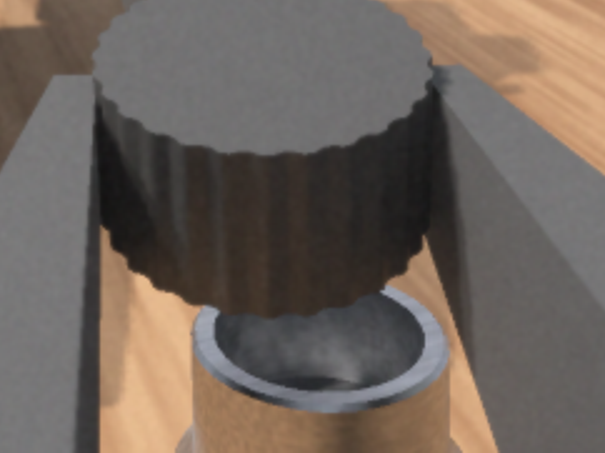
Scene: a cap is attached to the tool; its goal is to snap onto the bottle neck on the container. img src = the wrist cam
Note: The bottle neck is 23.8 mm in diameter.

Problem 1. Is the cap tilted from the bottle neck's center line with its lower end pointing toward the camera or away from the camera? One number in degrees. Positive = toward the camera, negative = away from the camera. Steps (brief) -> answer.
If it were straight, the cap would be seen about 65° from end-on
It's seen about 54° from end-on
Its tail end leans 65 - 54 = 11° toward the camera, so its lower end points away from the camera
=> -11
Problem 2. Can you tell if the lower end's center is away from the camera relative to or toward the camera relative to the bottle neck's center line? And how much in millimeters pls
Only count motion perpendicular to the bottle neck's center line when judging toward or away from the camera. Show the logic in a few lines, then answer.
Lower end at [262, 202], bottle neck at [318, 331]
Gap along the axis ≈ 13.7 mm
Pushed straight on, it lands at [265, 347]
Its miss has a component of 18.1 px toward the camera
Scale that way ≈ 5.9 px/mm
Offset = 18.1 / 5.9 = 3.1 mm
=> toward, 3.1 mm
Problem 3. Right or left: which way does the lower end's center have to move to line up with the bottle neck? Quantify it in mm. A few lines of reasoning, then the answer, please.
Lower end at [262, 202], bottle neck at [318, 331]
Gap along the axis ≈ 13.7 mm
Pushed straight on, it lands at [265, 347]
Its miss has a component of 52.5 px left
Scale that way ≈ 10.94 px/mm
Offset = 52.5 / 10.94 = 4.8 mm
=> right, 4.8 mm
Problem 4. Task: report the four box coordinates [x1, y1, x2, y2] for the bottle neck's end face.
[195, 270, 443, 403]
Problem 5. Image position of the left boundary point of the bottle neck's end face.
[195, 326]
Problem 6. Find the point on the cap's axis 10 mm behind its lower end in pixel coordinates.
[260, 105]
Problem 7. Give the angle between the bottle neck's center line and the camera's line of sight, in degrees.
61°
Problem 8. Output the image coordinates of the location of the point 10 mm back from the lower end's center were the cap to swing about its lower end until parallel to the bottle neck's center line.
[259, 94]
